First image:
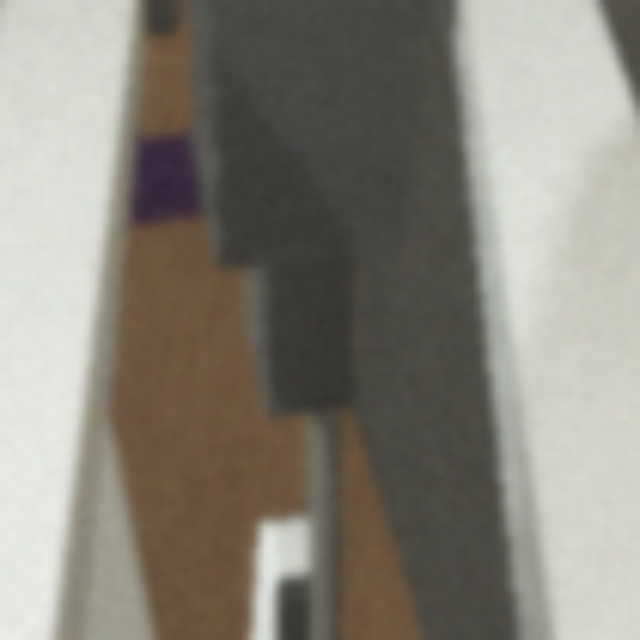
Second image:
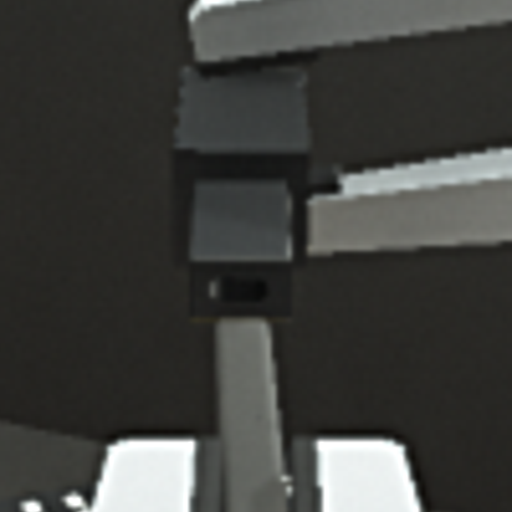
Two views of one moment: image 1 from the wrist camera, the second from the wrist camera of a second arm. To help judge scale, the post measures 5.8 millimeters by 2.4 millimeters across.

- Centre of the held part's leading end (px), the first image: (299, 365)
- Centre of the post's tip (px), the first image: (323, 406)
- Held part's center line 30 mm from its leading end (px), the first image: (297, 90)
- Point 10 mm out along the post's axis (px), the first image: (323, 319)
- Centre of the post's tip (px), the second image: (241, 330)
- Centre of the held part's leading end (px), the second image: (240, 289)
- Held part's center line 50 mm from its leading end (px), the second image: (241, 118)
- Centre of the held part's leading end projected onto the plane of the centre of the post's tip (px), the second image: (241, 312)
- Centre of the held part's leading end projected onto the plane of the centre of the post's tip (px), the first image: (300, 410)
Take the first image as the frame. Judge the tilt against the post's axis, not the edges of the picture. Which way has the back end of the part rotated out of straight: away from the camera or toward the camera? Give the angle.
Toward the camera, 2°
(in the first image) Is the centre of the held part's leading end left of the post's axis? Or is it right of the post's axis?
Left
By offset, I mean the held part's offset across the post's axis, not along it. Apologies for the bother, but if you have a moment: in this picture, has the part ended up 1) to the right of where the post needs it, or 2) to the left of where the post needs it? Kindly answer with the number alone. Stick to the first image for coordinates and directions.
2
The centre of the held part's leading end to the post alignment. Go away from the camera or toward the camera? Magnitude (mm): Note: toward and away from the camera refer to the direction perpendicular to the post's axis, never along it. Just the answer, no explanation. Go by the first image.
Away, 0.4 mm
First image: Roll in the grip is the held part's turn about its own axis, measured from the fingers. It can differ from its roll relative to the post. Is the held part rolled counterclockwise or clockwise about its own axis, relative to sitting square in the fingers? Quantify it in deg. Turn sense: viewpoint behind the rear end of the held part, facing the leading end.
Counterclockwise, 10°
